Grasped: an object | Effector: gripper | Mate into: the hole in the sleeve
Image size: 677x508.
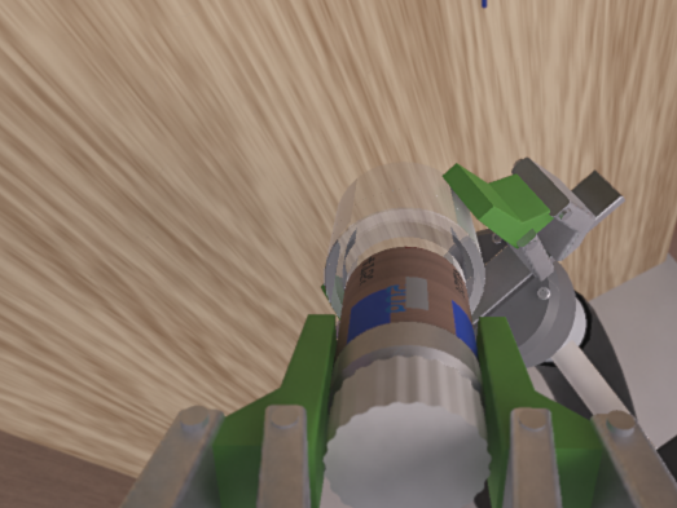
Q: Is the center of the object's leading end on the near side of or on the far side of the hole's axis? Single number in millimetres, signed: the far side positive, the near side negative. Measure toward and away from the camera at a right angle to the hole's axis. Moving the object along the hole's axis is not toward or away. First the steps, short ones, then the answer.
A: Leading end at (405, 285), hole at (404, 281)
Gap along the axis ≈ 7.2 mm
Pushed straight in, it lands at (405, 271)
Its miss has a component of 9.5 px to the near side
Scale that way ≈ 3.13 px/mm
Offset = 9.5 / 3.13 = 3.0 mm
Answer: -3.0

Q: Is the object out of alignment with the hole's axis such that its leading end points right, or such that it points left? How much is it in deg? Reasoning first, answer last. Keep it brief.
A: Leading end at (405, 285)
50 mm back along its center line: (407, 428)
If it were straight, that would be at (409, 425)
The difference has a component of 2.6 px left
At about 5.26 px/mm, that's 2.6 / 5.26 = 0.5 mm
Its back end leans asin(0.5 / 50) = 1° that way, so its leading end points right
Answer: Right, 1 deg

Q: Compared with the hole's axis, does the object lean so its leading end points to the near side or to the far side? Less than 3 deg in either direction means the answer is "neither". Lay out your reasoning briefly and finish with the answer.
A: If it were straight, the object would be seen about 32° from end-on
It's seen about 33° from end-on
Its back end leans 33 - 32 = 1° to the far side, so its leading end points to the near side
Answer: neither
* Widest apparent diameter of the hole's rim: 125 px
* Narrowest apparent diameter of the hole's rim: 107 px
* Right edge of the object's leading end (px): (457, 284)
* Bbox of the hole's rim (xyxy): [341, 224, 467, 333]
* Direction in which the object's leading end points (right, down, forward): [-0.01, -0.41, 0.91]
